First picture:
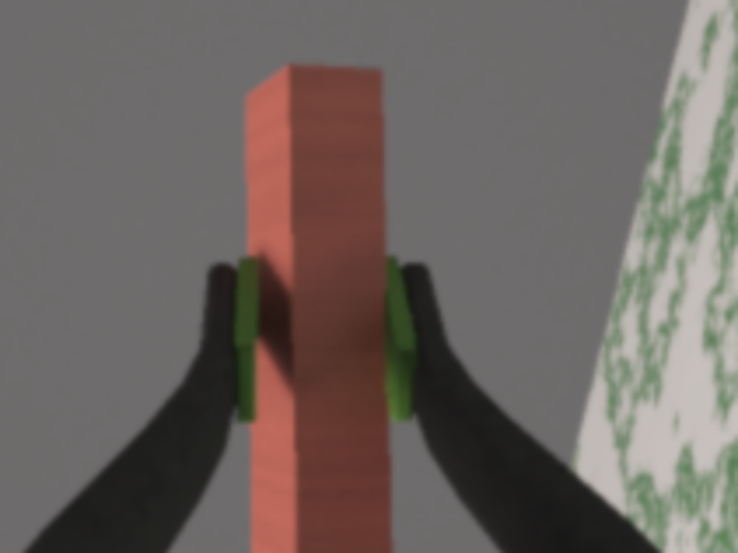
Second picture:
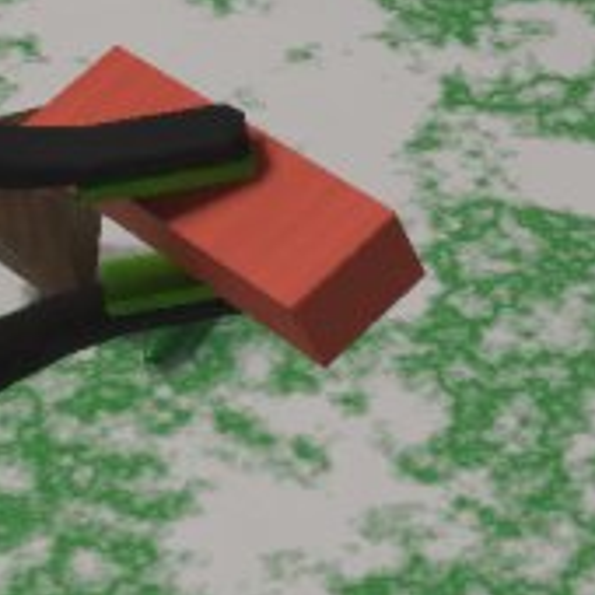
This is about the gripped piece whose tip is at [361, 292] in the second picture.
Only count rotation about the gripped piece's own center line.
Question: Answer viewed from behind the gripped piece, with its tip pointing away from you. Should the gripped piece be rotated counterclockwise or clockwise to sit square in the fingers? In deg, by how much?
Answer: counterclockwise, 17 degrees
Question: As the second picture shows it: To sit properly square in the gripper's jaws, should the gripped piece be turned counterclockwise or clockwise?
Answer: clockwise
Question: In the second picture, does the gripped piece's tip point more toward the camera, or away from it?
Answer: toward
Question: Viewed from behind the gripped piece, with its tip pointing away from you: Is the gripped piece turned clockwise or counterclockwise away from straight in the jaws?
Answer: clockwise
